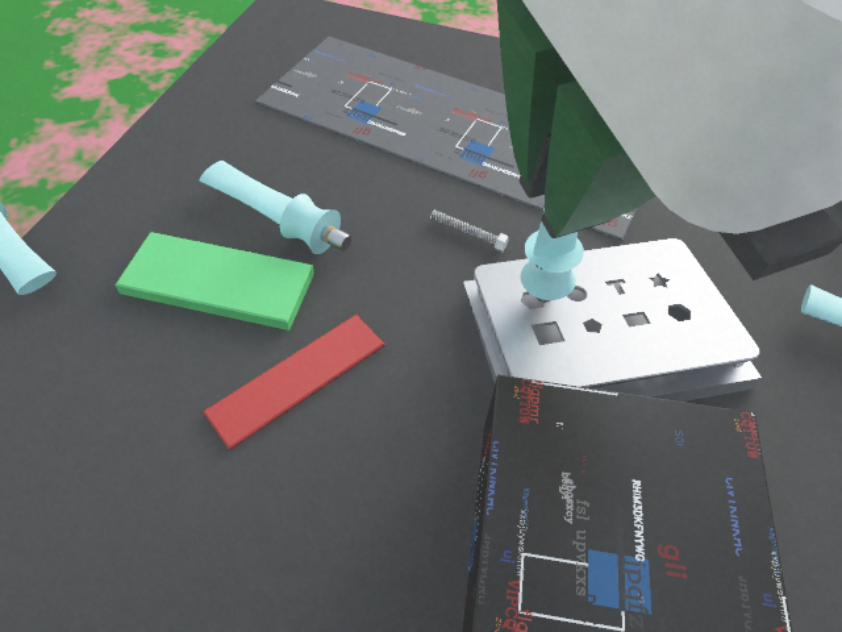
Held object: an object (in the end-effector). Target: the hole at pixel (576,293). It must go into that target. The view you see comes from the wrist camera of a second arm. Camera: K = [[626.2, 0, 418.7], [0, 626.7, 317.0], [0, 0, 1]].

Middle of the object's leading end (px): [544, 295]
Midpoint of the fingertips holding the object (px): [563, 200]
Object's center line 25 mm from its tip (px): [554, 248]
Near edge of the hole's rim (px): [574, 300]
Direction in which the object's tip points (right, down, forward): [0.04, 0.56, 0.83]
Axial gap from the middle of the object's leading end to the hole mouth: 0.7 mm
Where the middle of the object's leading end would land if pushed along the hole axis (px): [544, 296]
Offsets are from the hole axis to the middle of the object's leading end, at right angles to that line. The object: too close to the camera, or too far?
Too close
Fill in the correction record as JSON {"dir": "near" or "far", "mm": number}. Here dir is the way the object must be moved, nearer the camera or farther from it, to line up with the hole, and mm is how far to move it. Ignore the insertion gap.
{"dir": "far", "mm": 5.3}
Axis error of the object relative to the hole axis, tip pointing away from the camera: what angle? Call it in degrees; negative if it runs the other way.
7
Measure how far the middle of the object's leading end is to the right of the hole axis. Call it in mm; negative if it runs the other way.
-10.4
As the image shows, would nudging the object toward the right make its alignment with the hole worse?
No
